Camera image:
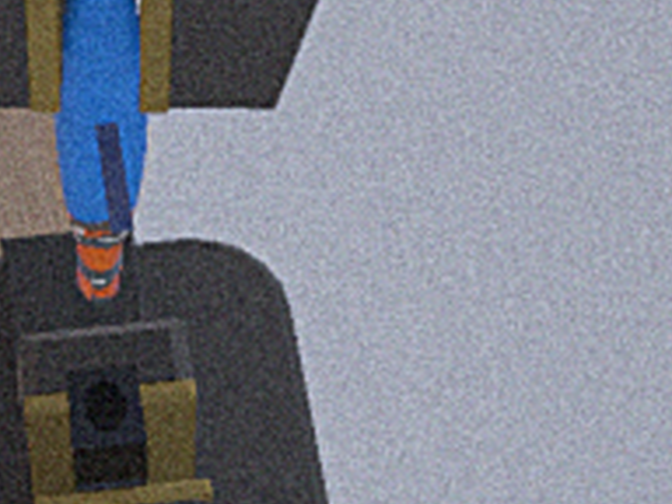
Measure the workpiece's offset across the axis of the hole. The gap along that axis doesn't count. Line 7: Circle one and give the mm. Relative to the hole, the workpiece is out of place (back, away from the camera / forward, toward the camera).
Back, away from the camera, 3.6 mm

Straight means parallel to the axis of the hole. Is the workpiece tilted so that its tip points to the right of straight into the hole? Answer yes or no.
no

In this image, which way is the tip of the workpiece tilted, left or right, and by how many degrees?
Left, 1.9 degrees
